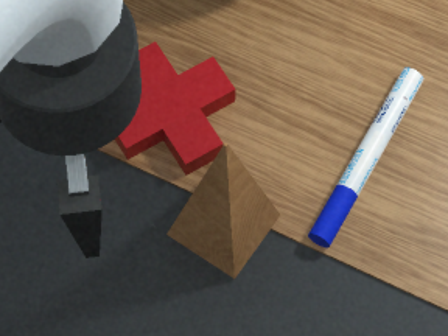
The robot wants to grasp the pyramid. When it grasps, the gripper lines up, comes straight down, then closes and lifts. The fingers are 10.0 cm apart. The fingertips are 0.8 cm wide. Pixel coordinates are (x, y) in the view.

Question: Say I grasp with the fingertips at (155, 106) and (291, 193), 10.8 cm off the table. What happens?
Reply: It's held firmly, and lifts cleanly.
